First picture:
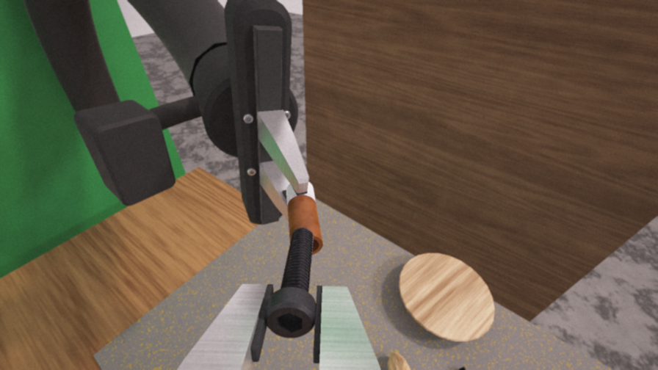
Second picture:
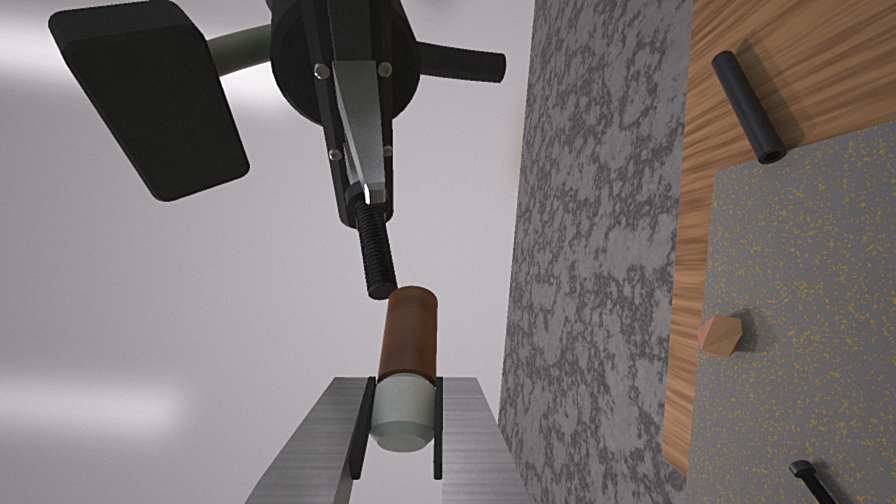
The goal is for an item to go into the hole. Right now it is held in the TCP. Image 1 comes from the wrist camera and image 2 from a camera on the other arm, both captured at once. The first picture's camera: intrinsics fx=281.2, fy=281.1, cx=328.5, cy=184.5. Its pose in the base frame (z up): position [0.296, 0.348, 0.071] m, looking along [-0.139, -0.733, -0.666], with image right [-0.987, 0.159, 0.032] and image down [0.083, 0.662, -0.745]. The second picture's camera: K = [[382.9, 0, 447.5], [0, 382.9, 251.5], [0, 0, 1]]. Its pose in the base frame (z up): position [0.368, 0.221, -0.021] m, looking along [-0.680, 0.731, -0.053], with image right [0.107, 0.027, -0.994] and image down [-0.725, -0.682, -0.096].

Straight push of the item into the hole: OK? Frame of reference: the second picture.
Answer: No. Swing the item's rear end 15° to the right and 9° further from the camera, pivoting on its leading end. Shift the item 0.0078 m to the right and 0.0009 m further from the camera. Then slide it straight in.
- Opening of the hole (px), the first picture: [306, 246]
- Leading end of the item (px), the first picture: [302, 236]
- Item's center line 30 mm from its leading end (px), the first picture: [292, 303]
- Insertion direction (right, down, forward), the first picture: [-0.16, -0.64, 0.75]
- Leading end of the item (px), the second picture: [383, 292]
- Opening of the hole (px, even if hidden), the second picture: [413, 302]
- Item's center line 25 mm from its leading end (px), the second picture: [370, 219]
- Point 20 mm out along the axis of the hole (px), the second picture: [417, 248]
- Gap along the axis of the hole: 0.0012 m
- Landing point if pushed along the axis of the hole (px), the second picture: [382, 296]
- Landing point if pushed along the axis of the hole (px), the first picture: [302, 233]
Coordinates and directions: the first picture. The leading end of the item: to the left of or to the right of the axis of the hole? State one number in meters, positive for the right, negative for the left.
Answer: -0.0010
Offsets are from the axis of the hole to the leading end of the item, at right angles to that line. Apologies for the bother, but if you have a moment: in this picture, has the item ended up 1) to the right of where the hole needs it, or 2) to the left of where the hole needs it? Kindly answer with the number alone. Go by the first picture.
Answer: 2
